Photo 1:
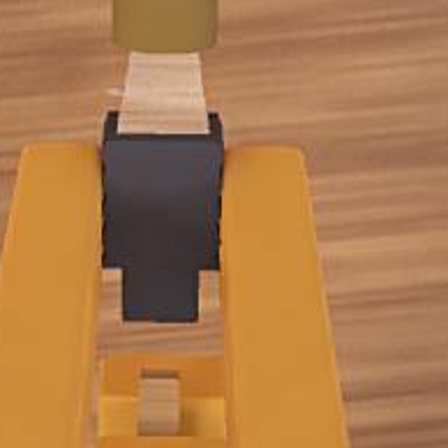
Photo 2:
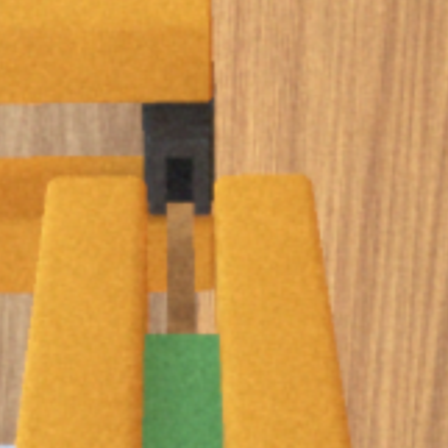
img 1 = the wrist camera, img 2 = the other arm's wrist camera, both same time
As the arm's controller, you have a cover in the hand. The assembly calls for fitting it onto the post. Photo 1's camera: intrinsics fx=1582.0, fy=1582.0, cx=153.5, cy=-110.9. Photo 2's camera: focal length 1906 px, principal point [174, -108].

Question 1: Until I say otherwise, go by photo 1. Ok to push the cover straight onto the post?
Yes. It's lined up and straight, so push it straight on.

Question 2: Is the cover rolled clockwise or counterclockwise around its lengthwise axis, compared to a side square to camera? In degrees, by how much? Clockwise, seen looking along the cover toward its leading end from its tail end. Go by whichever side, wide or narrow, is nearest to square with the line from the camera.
0°

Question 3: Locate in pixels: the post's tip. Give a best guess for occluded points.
[158, 373]

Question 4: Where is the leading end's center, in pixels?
[160, 307]

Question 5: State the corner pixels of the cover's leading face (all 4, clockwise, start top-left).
[123, 291], [197, 292], [198, 324], [121, 323]

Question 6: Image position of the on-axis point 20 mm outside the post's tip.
[161, 238]

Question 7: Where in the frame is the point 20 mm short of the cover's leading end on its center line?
[162, 167]

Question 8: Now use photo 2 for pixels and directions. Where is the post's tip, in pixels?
[180, 222]

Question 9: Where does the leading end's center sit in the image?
[179, 179]

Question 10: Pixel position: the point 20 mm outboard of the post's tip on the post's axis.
[179, 138]

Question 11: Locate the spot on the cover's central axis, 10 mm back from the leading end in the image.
[179, 139]

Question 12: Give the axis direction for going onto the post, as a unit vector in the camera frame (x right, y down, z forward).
[0.00, 0.34, -0.94]

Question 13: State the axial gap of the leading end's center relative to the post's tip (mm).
10

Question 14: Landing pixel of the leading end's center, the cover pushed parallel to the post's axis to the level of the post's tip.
[180, 222]

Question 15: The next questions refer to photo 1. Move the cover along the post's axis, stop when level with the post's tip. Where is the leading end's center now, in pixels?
[158, 373]
